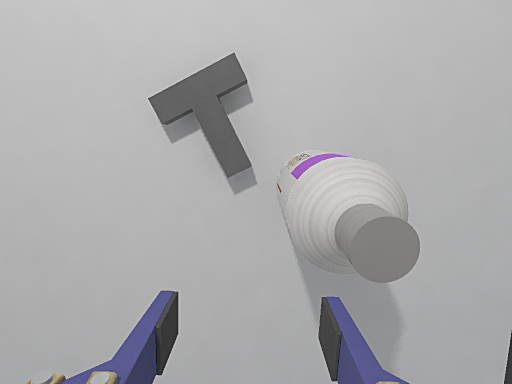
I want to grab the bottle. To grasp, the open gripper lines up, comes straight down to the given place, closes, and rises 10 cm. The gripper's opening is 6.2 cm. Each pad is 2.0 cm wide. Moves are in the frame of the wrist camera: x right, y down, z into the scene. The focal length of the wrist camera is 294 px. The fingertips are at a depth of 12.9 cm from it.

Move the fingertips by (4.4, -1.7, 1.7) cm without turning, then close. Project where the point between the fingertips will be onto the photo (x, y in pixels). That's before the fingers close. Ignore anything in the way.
(339, 266)

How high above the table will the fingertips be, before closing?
13.0 cm

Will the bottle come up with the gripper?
No.

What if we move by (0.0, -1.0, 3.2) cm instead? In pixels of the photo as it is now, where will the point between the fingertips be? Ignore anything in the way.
(250, 272)

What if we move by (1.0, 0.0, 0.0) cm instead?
(272, 314)
